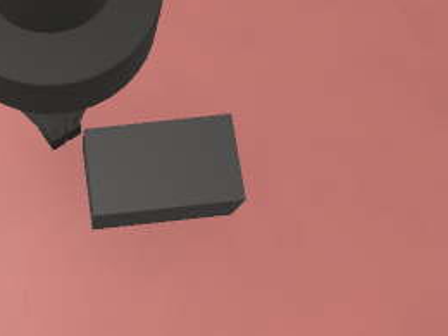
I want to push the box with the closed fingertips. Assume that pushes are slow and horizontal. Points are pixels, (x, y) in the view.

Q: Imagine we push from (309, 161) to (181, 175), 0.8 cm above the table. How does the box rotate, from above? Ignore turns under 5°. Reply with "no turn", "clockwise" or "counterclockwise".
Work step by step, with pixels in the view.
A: In the view, it goes mostly left.
The center of mass is at (159, 173). Projected to the push's height, it's at (158, 177).
The push's line passes through the center of mass.
Pushing left, through the center of mass, slides it with almost no turn.
Answer: no turn
